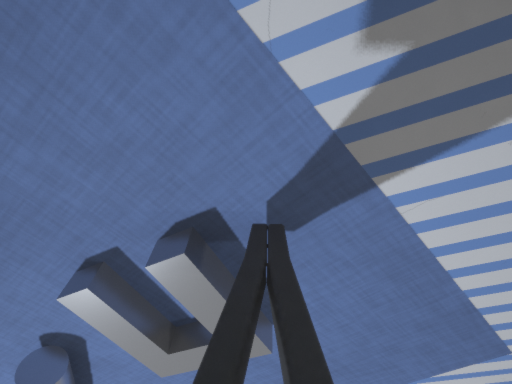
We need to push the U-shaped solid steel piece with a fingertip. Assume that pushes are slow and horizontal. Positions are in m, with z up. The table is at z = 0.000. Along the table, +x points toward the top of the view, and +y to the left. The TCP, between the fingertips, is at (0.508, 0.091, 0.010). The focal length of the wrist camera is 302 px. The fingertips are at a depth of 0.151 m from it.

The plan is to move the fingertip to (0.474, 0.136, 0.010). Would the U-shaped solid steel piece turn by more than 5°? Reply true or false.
true

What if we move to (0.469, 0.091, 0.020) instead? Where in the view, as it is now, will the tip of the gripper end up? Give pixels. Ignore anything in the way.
(265, 303)

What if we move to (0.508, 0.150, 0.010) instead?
(152, 235)

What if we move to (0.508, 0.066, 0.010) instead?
(317, 240)

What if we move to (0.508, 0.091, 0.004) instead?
(267, 230)

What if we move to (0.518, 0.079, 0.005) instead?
(293, 217)
